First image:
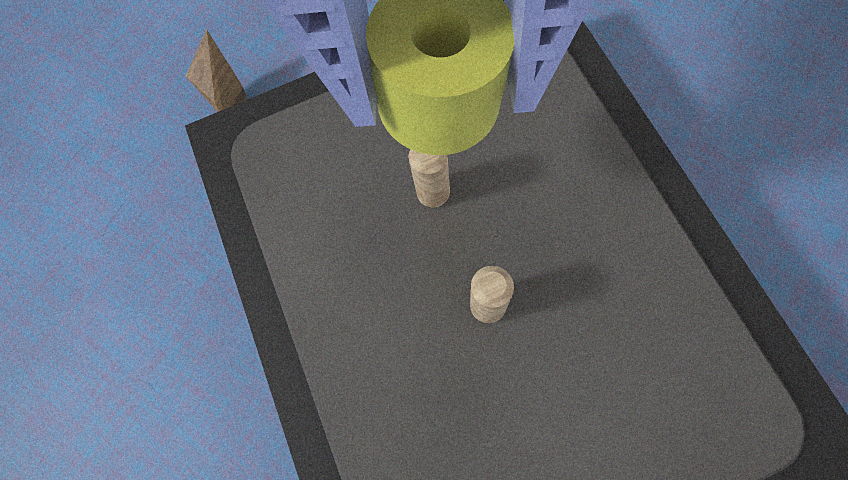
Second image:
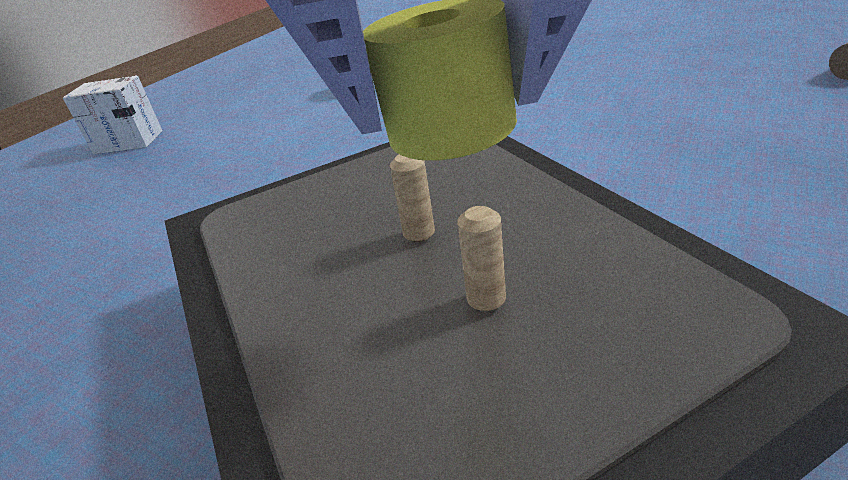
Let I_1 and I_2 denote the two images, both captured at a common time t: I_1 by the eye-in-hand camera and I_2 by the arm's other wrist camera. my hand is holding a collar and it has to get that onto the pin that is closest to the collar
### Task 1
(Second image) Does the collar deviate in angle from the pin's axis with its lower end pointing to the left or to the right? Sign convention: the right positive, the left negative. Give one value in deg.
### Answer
3.6

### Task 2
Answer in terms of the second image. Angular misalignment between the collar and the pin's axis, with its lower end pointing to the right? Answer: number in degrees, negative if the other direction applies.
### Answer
3.6

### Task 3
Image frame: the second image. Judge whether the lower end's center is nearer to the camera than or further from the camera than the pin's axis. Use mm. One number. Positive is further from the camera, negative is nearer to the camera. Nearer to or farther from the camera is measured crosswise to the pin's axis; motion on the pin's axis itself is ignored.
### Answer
-1.5

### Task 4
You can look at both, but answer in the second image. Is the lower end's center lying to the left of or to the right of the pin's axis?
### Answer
Left

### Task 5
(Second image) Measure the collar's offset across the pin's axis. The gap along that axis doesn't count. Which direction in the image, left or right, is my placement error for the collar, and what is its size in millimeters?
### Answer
Left, 3.7 mm
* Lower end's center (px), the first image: (438, 100)
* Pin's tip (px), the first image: (427, 152)
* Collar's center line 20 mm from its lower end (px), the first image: (440, 39)
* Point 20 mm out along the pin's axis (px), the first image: (421, 110)
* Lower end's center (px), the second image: (452, 129)
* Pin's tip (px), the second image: (478, 213)
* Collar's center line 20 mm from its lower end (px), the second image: (433, 29)
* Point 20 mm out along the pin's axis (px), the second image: (470, 131)
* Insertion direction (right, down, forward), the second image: [0.14, 0.81, 0.56]
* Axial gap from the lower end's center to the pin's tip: 21.7 mm
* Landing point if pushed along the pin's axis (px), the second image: (462, 218)
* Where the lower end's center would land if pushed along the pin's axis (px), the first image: (442, 147)

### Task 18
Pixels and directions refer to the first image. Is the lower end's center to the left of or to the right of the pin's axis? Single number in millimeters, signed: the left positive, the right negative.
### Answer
-3.9

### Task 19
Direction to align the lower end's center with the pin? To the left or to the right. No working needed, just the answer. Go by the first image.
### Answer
Left
